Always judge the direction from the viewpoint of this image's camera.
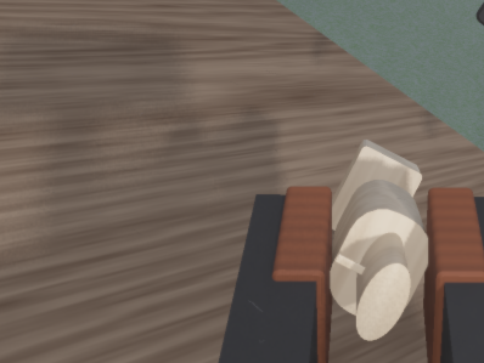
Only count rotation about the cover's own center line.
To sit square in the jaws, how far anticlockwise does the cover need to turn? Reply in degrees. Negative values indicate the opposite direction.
27

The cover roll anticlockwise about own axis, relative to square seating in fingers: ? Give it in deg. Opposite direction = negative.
-27

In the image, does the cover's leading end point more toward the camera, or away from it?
away
